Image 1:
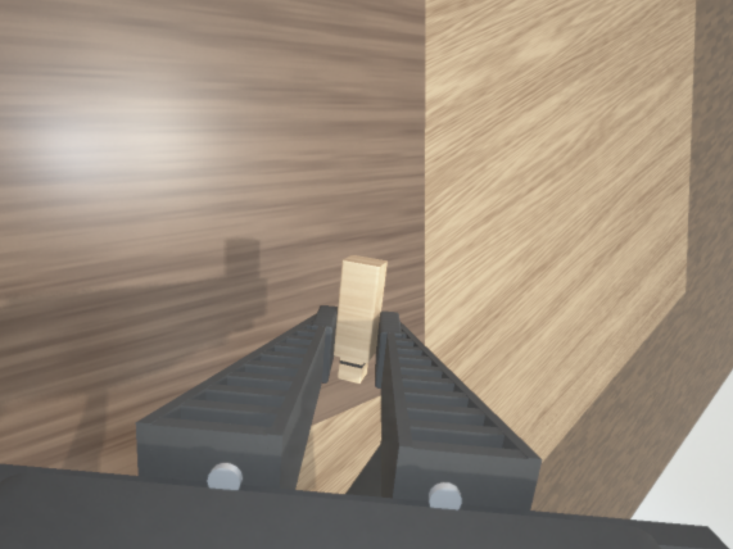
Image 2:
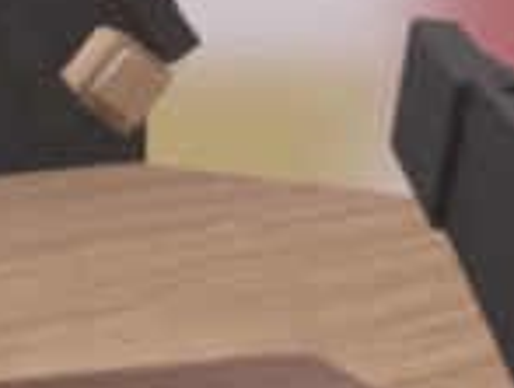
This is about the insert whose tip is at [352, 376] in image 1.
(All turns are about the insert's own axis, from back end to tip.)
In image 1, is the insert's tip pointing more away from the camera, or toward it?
away

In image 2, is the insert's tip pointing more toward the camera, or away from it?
toward

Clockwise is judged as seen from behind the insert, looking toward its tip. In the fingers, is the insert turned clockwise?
yes
